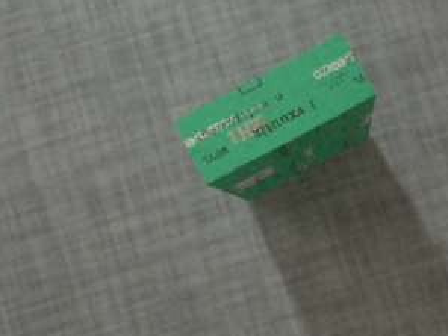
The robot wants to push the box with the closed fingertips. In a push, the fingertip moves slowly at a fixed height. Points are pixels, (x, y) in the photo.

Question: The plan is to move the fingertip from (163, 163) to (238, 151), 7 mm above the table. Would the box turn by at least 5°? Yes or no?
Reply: No
